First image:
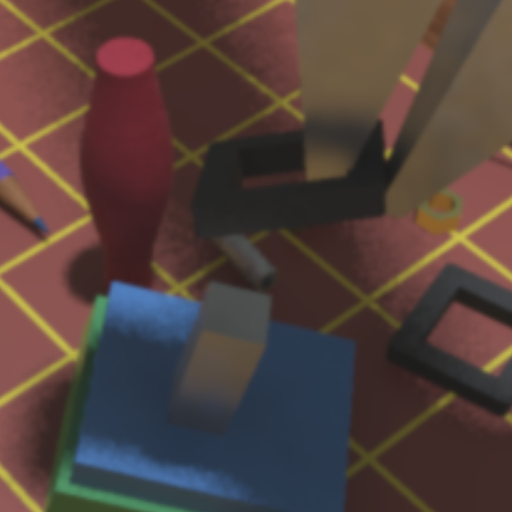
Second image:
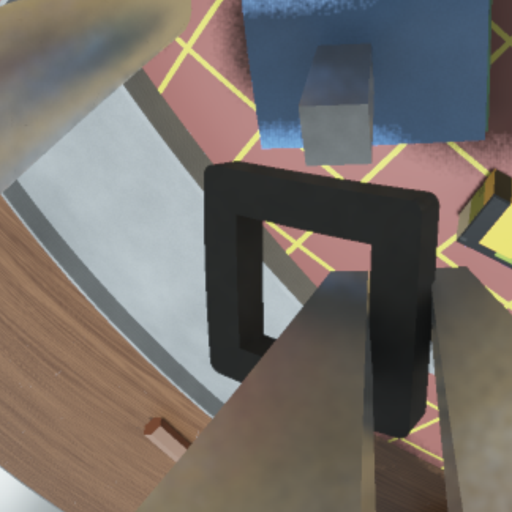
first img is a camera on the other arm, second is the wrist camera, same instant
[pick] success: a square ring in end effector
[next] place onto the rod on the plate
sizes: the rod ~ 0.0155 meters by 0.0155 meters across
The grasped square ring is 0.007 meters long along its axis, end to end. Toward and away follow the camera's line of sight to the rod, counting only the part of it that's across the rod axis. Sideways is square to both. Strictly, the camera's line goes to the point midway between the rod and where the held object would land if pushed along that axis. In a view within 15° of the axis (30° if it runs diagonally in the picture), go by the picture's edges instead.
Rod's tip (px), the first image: (237, 312)
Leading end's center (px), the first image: (294, 192)
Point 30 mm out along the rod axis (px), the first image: (272, 231)
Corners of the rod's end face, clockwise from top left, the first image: (209, 280), (271, 296), (265, 345), (202, 330)
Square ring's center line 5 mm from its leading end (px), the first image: (291, 170)
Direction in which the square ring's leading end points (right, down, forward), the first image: [0.20, 0.85, 0.48]
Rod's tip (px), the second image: (335, 136)
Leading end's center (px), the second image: (322, 289)
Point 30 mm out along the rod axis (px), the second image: (324, 214)
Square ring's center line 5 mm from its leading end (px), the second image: (305, 299)
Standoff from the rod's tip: 46.3 mm
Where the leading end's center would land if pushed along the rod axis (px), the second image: (339, 148)
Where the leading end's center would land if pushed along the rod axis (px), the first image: (238, 324)
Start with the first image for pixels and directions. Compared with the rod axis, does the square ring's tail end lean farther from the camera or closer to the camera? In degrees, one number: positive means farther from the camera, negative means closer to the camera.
19
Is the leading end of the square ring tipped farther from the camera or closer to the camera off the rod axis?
Closer
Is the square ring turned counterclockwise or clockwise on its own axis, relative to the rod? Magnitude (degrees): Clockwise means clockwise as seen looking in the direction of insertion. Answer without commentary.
1° clockwise
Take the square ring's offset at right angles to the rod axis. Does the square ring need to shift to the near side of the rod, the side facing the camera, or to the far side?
far
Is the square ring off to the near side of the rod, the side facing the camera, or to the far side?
near
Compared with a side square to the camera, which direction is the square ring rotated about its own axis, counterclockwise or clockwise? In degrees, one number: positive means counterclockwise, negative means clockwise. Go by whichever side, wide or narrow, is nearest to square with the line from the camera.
-6
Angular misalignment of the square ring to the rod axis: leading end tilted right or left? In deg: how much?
29° right
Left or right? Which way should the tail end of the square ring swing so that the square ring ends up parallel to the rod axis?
Right
